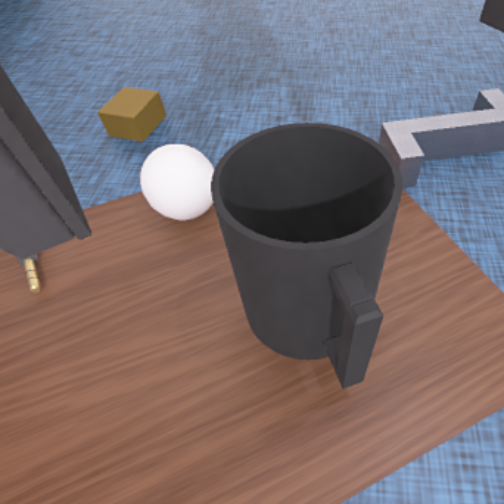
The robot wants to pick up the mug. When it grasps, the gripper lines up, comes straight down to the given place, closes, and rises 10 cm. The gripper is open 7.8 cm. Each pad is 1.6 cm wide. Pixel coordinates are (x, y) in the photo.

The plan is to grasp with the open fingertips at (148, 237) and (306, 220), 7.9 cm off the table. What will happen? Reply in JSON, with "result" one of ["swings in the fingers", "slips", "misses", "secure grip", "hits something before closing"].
{"result": "secure grip"}
